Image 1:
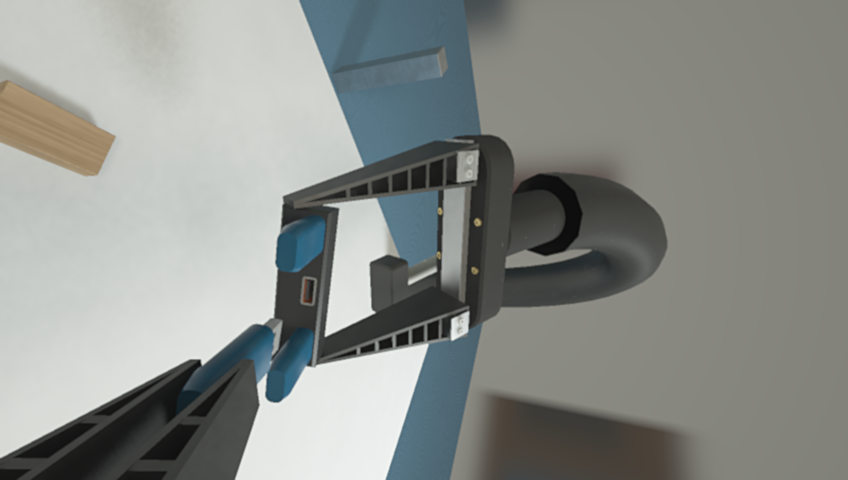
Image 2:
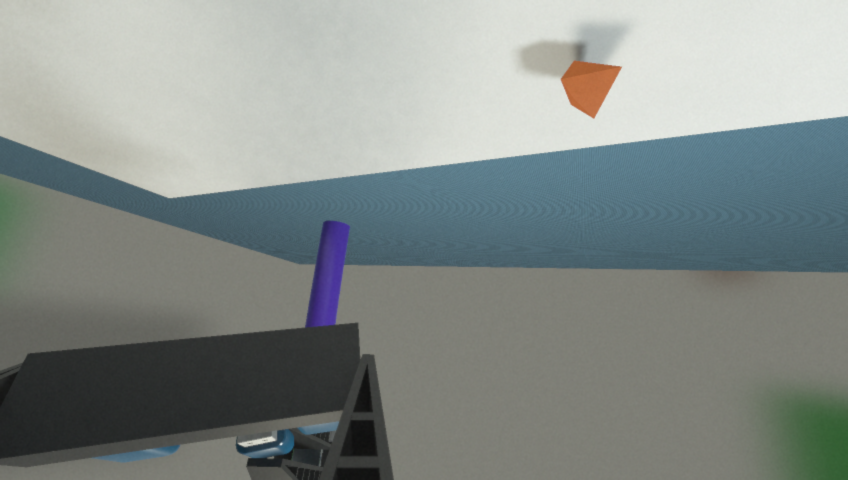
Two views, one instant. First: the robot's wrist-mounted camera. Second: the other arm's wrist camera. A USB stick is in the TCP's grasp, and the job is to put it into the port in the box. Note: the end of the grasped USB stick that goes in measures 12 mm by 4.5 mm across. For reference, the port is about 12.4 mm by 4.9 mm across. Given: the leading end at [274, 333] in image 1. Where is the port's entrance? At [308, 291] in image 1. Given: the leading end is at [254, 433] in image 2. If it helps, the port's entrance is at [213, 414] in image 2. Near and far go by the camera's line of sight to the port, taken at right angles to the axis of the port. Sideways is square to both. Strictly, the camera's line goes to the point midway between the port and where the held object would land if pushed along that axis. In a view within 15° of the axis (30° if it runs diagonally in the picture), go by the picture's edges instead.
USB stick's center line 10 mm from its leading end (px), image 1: [261, 346]
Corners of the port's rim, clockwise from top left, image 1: [304, 278], [314, 279], [312, 303], [302, 302]
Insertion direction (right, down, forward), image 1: [0.01, -0.21, 0.98]
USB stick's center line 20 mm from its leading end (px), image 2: [264, 439]
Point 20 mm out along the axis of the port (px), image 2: [234, 425]
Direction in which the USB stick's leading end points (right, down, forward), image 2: [0.17, -0.58, -0.79]
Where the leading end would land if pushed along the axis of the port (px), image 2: [220, 413]
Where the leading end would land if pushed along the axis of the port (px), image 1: [308, 294]
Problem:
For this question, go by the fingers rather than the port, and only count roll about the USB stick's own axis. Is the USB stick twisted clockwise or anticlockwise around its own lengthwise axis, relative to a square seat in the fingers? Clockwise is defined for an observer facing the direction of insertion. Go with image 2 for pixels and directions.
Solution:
Clockwise
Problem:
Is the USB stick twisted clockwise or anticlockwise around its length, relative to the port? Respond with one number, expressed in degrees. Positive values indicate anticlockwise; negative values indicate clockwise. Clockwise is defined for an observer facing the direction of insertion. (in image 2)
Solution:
-3.0
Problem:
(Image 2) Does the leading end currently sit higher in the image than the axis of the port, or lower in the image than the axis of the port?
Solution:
Higher
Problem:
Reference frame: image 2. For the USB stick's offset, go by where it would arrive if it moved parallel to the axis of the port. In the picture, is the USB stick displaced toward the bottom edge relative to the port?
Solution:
No
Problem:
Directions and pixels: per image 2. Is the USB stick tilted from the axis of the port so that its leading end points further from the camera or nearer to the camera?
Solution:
Nearer
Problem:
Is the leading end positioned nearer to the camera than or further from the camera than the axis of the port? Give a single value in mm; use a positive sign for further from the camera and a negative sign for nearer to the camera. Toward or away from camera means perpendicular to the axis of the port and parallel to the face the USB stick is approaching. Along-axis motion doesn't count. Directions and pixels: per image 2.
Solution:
-1.6
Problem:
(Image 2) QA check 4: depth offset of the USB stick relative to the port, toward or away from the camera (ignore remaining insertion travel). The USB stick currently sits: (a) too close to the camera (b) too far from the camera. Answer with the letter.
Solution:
a
